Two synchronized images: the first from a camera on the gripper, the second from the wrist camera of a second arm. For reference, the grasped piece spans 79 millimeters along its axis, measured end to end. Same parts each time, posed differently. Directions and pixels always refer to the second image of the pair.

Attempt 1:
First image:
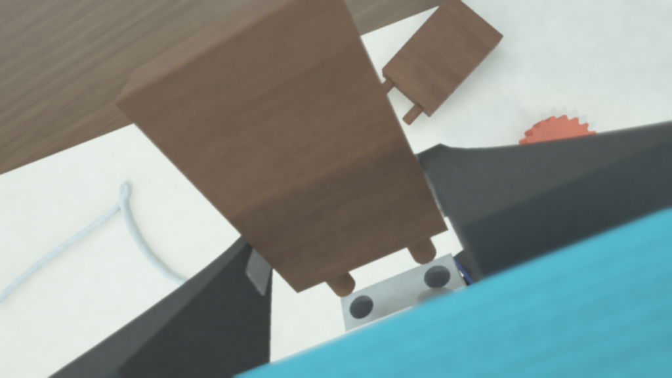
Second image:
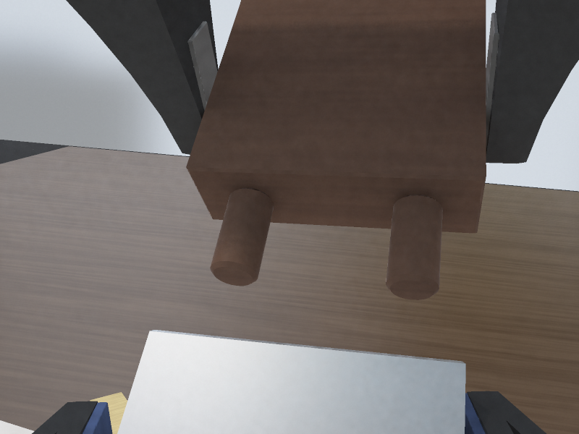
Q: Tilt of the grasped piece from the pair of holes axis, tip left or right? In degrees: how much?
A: 0°
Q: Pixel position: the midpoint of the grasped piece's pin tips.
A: (319, 283)

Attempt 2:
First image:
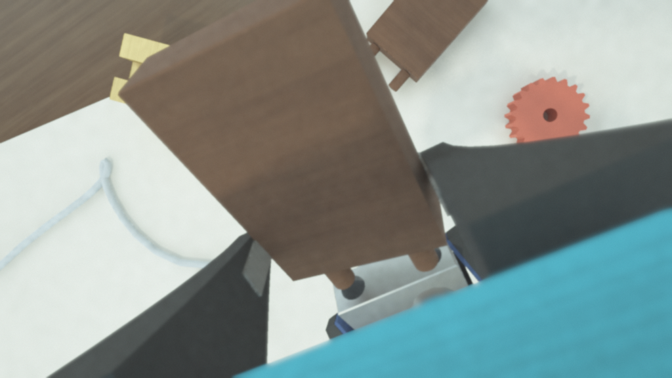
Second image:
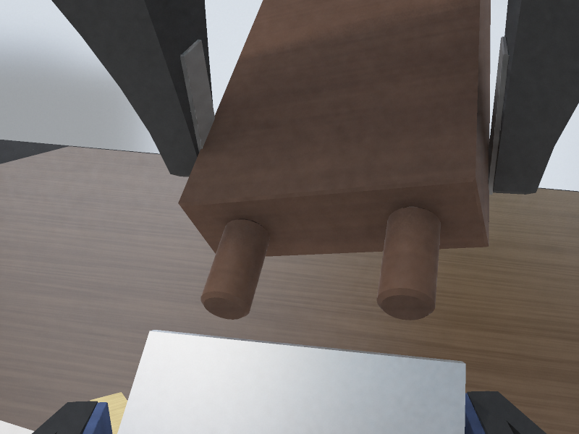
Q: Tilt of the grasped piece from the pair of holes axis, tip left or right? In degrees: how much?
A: 2° left
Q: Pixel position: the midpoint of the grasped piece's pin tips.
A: (308, 308)

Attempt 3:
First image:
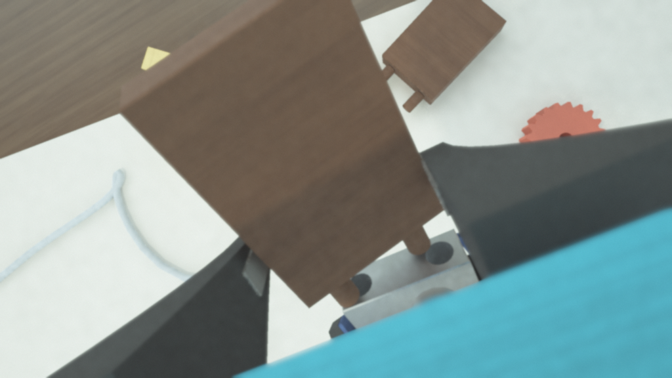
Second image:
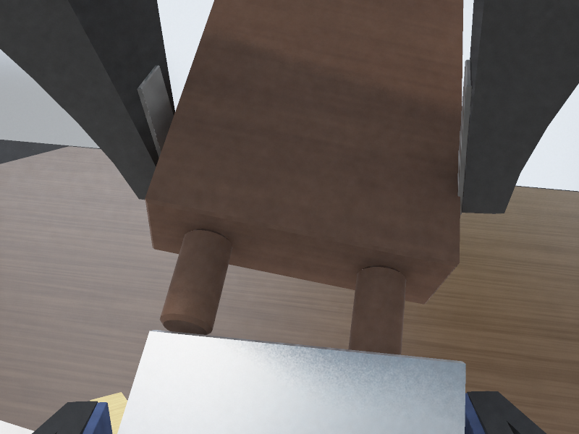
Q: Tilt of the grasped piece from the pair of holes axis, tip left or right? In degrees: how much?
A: 1° right
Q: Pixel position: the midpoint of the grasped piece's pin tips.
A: (279, 348)

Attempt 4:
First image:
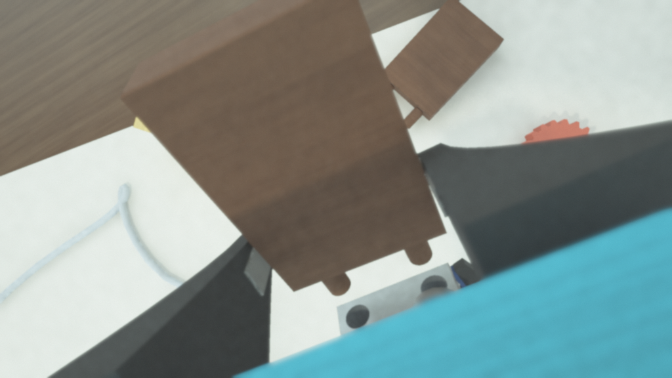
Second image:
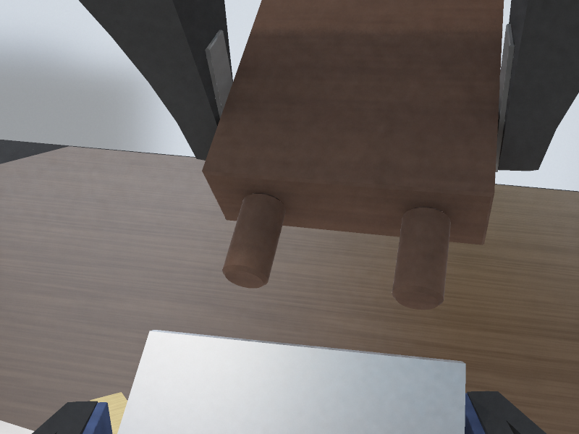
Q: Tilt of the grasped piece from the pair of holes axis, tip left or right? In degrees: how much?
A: 2° left
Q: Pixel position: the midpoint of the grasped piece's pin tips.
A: (327, 289)

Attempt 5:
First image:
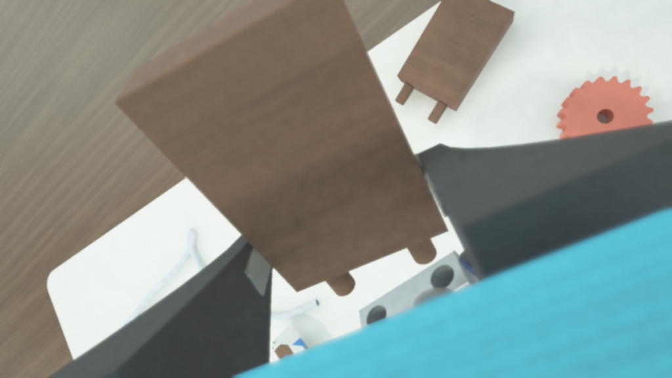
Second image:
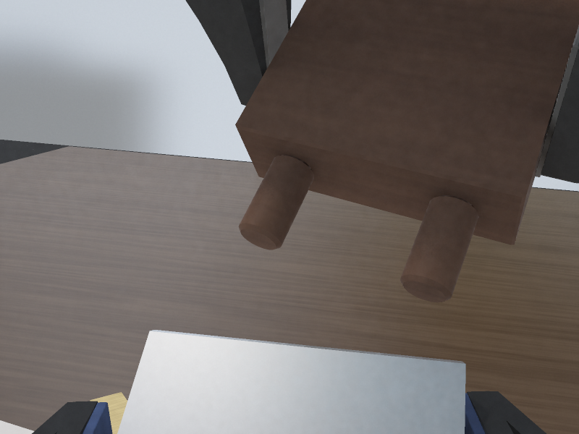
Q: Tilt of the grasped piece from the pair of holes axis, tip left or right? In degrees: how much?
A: 14° left
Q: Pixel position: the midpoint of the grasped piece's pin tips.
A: (336, 264)

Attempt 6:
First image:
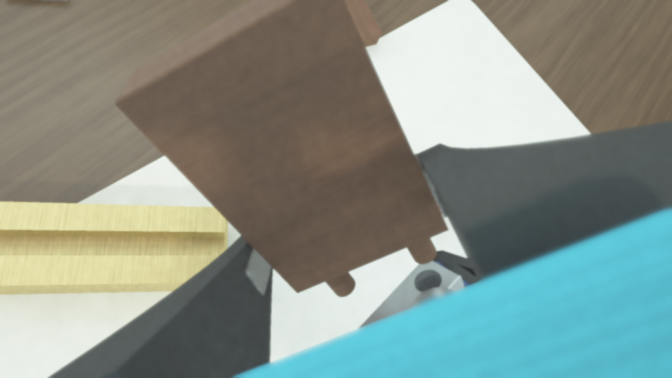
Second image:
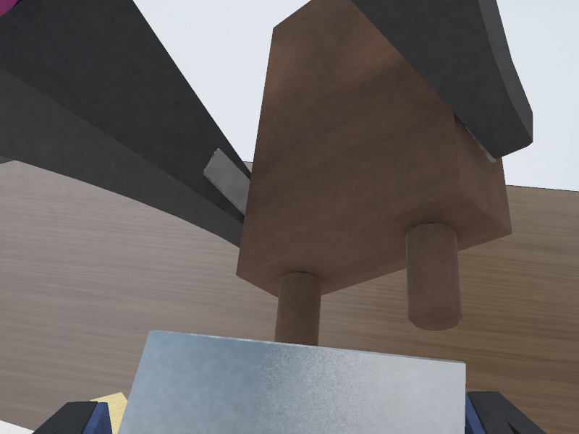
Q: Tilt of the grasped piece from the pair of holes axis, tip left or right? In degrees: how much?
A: 5° right
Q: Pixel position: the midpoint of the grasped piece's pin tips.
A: (358, 341)
